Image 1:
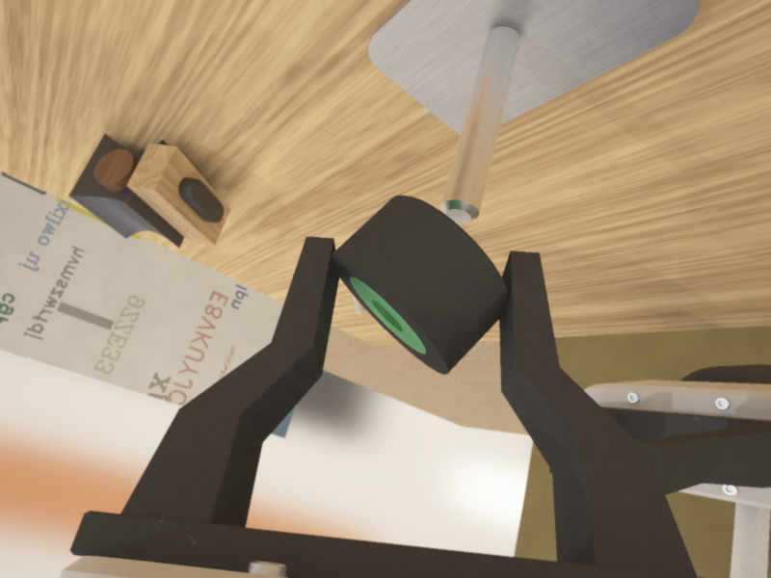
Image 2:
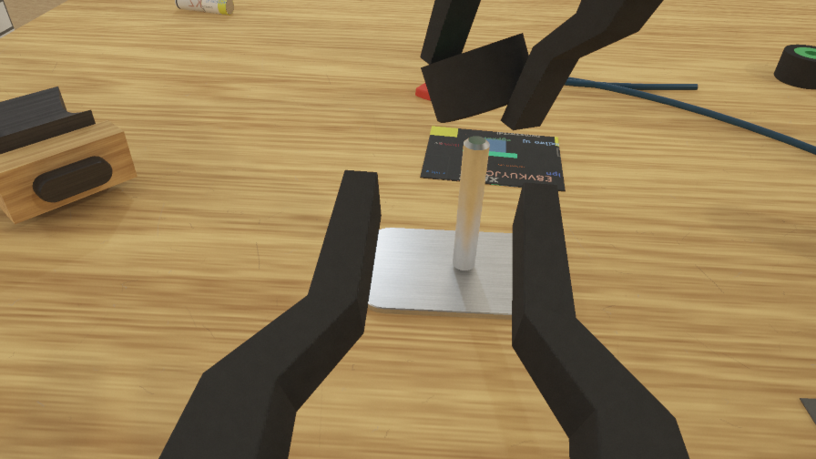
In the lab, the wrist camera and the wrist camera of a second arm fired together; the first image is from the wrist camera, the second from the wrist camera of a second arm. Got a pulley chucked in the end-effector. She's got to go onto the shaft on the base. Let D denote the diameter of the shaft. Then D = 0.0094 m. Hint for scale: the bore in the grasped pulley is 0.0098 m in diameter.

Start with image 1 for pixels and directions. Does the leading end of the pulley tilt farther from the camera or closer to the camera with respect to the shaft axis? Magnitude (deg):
4 deg closer

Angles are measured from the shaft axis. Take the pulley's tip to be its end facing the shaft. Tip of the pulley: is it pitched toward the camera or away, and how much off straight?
Toward, 4°

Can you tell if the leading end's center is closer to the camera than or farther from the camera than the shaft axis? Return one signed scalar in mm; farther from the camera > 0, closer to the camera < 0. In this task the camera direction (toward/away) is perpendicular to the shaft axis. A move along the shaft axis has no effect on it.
-3.1

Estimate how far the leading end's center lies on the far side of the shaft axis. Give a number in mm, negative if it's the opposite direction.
-3.1

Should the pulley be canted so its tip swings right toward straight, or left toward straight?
Left

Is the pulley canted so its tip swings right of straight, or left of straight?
Right
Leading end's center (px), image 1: (448, 255)
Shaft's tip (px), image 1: (458, 216)
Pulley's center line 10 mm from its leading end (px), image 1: (417, 285)
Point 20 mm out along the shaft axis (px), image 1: (438, 291)
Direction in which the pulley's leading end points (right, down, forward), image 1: [0.70, -0.69, 0.19]
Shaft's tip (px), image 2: (477, 140)
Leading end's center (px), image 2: (487, 106)
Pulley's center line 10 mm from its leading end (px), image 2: (479, 78)
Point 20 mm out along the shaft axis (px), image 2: (482, 87)
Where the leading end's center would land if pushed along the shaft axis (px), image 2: (483, 137)
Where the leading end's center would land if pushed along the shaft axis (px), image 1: (460, 209)
